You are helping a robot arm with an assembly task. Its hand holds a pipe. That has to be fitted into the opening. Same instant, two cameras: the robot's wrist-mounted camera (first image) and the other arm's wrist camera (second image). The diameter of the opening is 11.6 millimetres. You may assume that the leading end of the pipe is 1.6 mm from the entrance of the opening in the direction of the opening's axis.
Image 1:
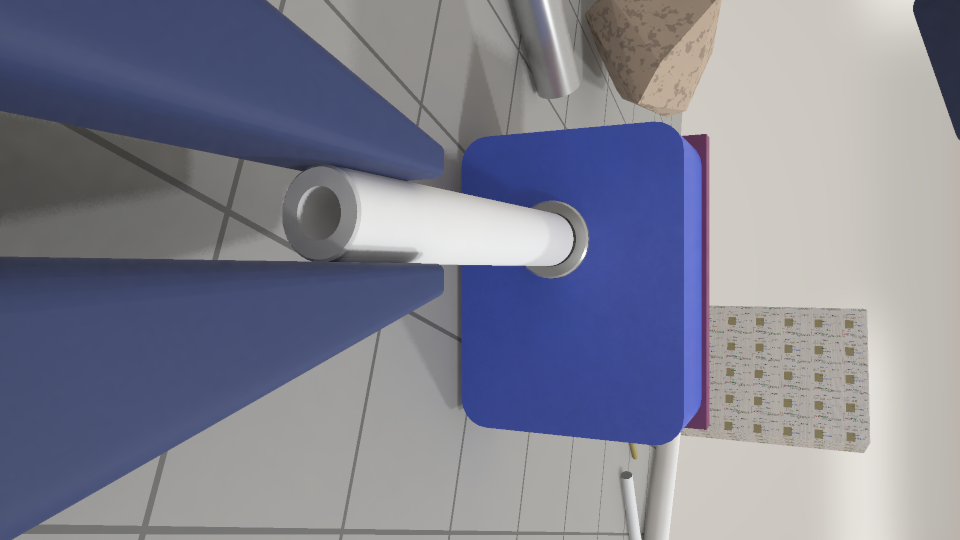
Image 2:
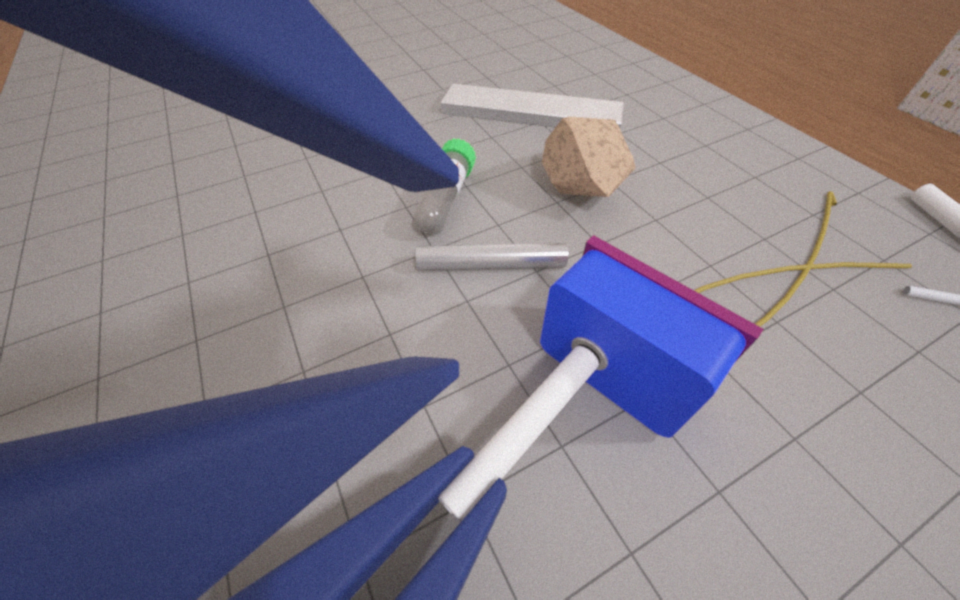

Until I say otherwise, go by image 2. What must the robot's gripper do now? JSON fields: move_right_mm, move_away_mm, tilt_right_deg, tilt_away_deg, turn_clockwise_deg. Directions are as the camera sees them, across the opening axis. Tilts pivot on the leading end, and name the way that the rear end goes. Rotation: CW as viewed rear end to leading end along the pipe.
{"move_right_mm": 0.0, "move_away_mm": 0.1, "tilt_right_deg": 0, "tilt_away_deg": 0, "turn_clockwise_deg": 0}
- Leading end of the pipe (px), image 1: (547, 239)
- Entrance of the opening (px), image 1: (549, 239)
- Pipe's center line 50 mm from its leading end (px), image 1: (431, 226)
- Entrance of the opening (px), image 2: (588, 355)
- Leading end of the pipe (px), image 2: (586, 357)
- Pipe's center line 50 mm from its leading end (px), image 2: (503, 450)
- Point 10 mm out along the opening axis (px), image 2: (573, 371)
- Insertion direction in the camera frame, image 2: [0.68, -0.59, 0.43]
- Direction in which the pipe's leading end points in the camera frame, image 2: [0.68, -0.59, 0.43]
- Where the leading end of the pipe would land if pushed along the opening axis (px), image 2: (588, 355)
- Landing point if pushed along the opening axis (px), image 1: (550, 239)
